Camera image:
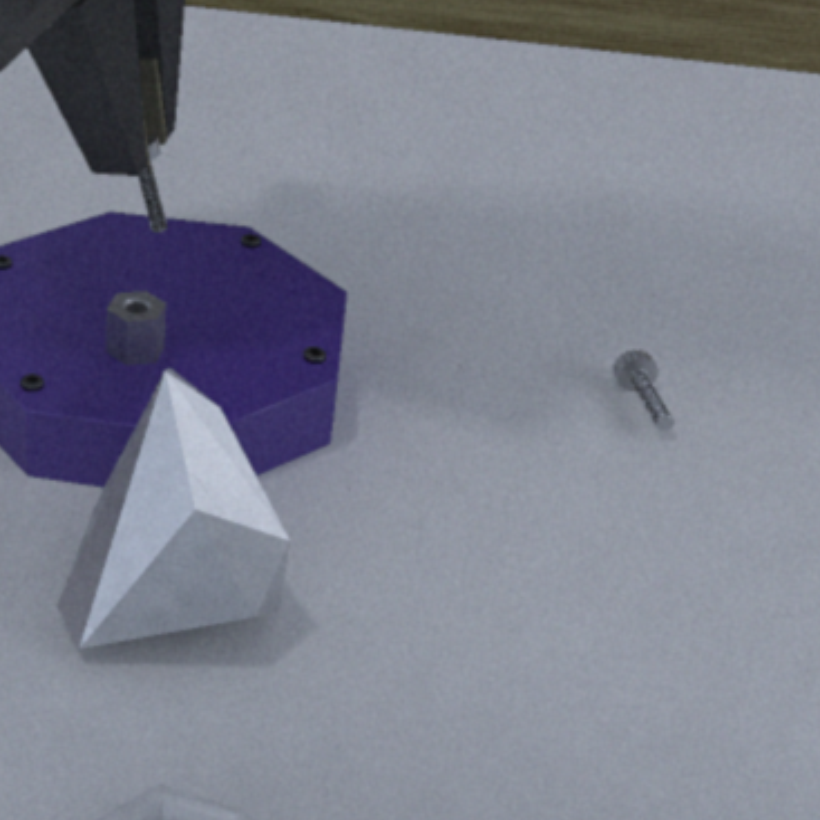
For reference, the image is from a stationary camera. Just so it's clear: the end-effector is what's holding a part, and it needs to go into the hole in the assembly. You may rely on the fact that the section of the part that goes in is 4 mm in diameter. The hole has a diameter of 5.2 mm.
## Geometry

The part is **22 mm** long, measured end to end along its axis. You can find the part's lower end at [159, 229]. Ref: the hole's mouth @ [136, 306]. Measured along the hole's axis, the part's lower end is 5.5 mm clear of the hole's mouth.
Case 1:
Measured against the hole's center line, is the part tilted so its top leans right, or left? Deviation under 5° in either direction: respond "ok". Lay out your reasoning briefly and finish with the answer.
Tip at [159, 229]
10 mm back along its center line: [149, 190]
If it were straight, that would be at [161, 191]
The difference has a component of 11.3 px left
At about 4.34 px/mm, that's 11.3 / 4.34 = 2.6 mm
Its top leans asin(2.6 / 10) = 15° that way, so its tip points right
=> Left

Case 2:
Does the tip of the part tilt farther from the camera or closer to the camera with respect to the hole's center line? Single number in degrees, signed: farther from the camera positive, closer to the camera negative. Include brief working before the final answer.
If it were straight, the part would be seen about 60° from end-on
It's seen about 66° from end-on
Its top leans 66 - 60 = 6° farther from the camera, so its tip points closer to the camera
=> -6

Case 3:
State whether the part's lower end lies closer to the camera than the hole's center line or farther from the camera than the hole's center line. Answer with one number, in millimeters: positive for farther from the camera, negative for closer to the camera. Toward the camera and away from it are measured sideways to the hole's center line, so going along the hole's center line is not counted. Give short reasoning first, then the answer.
Tip at [159, 229], hole at [136, 306]
Gap along the axis ≈ 5.5 mm
Pushed straight in, it lands at [159, 249]
Its miss has a component of 57.5 px farther from the camera
Scale that way ≈ 2.29 px/mm
Offset = 57.5 / 2.29 = 25.1 mm
=> 25.1

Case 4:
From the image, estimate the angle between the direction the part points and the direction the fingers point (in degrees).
8

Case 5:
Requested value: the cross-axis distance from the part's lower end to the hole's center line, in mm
25.5
